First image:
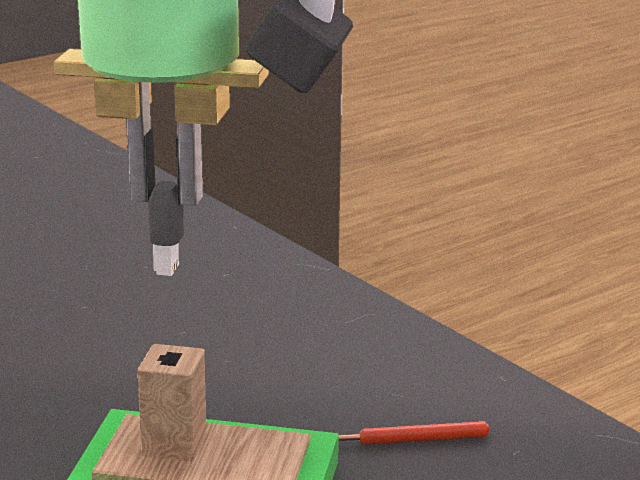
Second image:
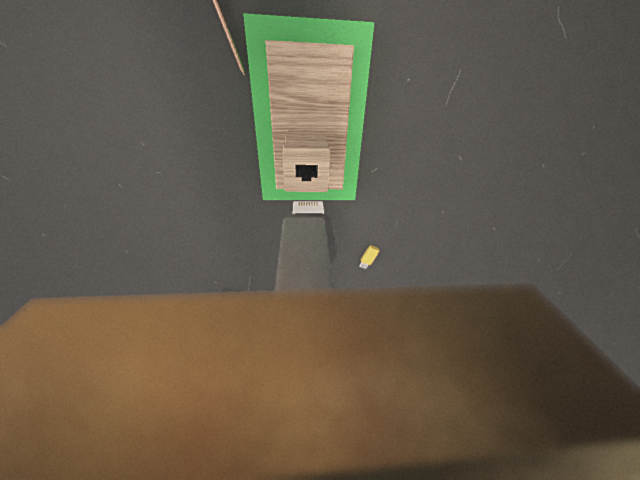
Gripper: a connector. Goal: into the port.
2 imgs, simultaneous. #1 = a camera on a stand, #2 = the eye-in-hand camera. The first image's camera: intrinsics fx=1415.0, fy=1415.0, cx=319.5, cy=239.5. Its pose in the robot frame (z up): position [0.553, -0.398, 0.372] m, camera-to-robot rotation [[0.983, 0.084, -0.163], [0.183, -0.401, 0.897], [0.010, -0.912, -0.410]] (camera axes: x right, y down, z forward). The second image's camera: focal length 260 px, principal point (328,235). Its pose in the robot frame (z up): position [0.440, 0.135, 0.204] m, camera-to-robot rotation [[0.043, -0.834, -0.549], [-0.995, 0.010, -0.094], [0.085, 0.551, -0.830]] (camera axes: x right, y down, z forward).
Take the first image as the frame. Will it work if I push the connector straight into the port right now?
Yes. It's lined up and straight, so push it straight in.
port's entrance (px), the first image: (171,359)
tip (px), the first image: (167,270)
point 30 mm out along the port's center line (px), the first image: (169,298)
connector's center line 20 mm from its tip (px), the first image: (166,227)
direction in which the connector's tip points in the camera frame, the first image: [-0.02, 0.91, 0.41]
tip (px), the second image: (308,208)
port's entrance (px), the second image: (306,171)
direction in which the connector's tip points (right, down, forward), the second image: [-0.08, -0.54, 0.83]
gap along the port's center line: 44 mm
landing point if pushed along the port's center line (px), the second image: (306,171)
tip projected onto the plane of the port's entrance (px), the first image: (171,358)
